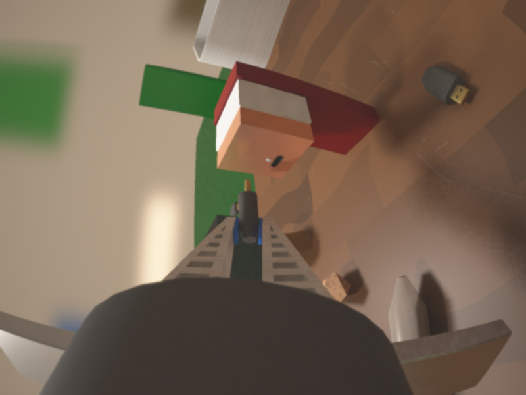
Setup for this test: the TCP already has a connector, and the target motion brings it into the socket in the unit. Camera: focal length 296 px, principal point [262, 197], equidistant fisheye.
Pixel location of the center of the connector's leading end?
[247, 183]
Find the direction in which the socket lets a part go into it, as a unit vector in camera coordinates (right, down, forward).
[-0.08, -0.88, 0.47]
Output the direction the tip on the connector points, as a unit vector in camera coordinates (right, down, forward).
[-0.06, -0.91, 0.42]
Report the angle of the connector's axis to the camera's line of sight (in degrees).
62 degrees
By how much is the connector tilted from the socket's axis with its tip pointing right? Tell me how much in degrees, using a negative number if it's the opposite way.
1
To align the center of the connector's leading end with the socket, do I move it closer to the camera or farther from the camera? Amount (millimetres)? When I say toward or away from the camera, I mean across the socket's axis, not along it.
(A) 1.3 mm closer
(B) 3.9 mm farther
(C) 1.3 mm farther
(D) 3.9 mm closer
D
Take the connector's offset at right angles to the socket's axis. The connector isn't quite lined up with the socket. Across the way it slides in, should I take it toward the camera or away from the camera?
toward
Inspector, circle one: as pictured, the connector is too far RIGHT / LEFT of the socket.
Left
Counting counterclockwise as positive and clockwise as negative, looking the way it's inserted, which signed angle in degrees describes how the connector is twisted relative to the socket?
24°
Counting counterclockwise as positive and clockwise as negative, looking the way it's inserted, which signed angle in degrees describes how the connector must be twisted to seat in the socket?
-24°
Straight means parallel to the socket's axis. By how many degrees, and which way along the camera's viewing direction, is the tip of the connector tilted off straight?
3° toward the camera
